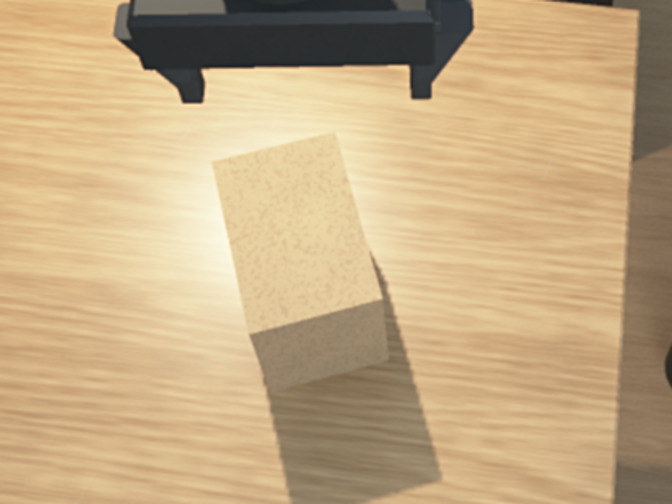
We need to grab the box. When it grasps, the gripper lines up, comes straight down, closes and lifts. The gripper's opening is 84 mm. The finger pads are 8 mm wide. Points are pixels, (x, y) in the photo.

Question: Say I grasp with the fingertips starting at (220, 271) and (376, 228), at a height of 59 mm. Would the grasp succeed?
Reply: Yes.
